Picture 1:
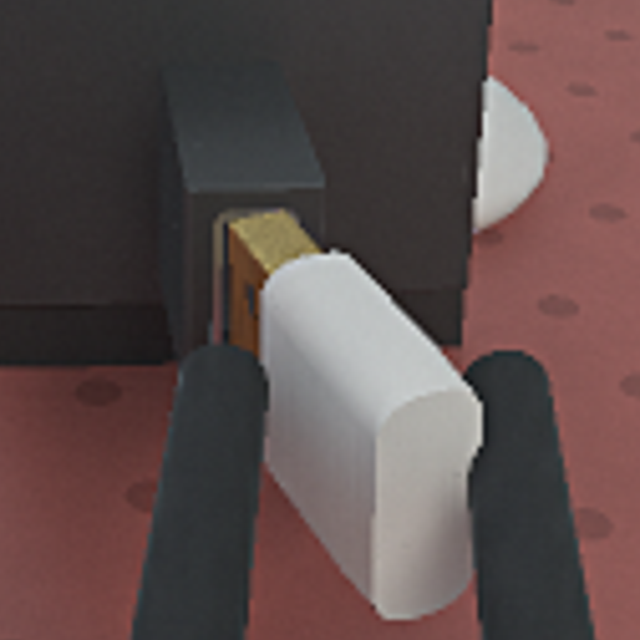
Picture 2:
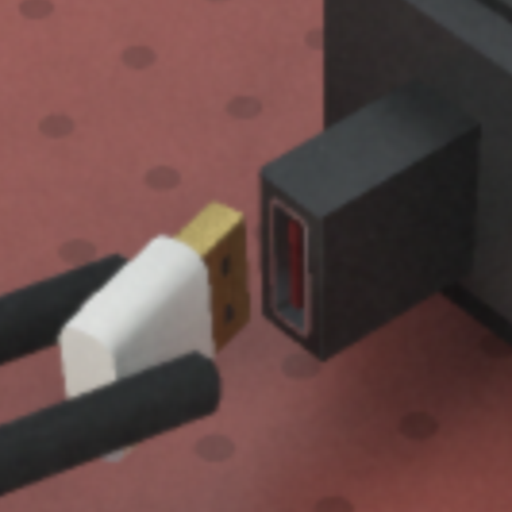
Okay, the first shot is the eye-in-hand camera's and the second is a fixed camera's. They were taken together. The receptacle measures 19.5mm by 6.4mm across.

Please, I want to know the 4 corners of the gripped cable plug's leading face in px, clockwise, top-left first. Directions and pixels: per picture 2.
(211,199), (245,213), (252,321), (218,307)
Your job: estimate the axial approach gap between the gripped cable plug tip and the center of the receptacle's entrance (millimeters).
10
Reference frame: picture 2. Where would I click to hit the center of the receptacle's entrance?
(289,268)
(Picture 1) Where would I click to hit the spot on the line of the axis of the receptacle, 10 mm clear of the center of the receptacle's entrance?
(270,361)
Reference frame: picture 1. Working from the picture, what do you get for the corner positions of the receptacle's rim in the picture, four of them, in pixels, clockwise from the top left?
(222,219), (289,217), (284,385), (221,389)
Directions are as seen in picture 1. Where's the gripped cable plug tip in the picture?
(259,304)
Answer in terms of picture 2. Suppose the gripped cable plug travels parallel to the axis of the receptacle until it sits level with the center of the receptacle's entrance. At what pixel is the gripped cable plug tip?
(284,230)
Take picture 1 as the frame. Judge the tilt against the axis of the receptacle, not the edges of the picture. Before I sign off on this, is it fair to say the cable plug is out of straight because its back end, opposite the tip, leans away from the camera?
Yes
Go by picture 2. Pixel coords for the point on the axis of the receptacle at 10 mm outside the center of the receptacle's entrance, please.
(235,300)
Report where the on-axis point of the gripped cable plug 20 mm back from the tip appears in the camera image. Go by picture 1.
(355,423)
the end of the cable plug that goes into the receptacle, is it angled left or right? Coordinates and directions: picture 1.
left
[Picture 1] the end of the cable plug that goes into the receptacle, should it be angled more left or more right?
right
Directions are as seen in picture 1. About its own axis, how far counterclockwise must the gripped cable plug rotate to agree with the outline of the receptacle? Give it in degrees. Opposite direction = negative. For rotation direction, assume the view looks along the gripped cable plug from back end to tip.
-1.9
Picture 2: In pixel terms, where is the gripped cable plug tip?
(232,261)
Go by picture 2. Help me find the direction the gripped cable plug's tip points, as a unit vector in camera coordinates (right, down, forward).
[0.56, -0.68, 0.48]
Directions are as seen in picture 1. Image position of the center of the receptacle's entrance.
(254,305)
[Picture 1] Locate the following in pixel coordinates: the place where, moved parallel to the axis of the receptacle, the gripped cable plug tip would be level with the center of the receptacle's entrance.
(244,252)
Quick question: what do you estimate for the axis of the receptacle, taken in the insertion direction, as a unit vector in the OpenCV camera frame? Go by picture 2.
[0.74, -0.55, 0.39]
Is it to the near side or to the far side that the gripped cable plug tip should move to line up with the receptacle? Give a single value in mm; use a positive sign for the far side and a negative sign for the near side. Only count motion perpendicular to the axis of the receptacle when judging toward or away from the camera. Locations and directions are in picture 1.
+6
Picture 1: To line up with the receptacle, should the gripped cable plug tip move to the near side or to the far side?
far side
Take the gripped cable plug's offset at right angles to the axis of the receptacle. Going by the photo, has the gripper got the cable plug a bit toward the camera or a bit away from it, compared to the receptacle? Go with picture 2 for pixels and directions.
A bit toward the camera, 4 mm.
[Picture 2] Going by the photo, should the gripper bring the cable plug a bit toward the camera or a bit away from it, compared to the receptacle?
A bit away from the camera, 4 mm.
